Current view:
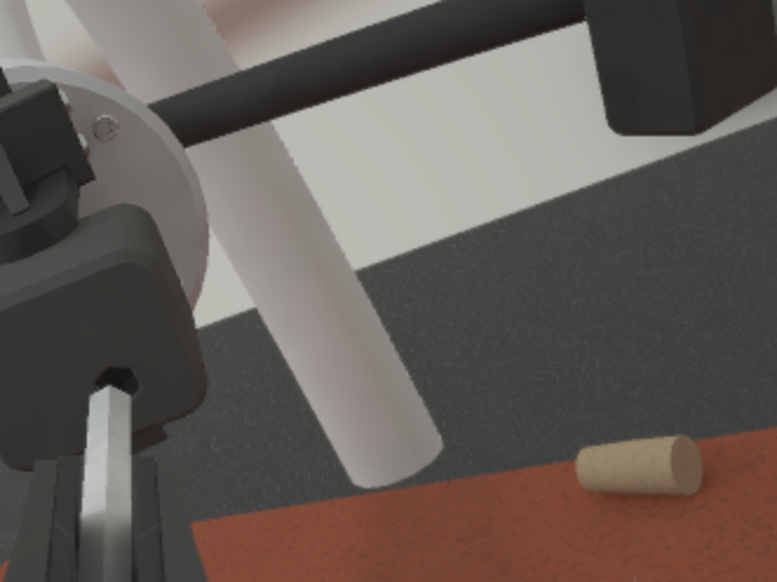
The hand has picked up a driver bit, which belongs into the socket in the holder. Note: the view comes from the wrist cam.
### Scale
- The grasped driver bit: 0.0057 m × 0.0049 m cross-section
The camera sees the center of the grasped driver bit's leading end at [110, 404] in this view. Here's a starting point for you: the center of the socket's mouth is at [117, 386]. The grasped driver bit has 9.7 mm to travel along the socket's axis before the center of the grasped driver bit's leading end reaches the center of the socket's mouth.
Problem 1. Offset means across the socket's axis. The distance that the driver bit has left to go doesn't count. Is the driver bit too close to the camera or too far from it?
Too close
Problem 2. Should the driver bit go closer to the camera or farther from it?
Farther
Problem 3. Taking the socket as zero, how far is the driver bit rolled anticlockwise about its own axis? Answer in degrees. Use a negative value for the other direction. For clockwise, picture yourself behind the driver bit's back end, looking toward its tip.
-20.8
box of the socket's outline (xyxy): [96, 367, 138, 404]
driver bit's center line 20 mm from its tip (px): [107, 491]
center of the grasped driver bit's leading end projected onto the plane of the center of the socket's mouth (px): [110, 372]
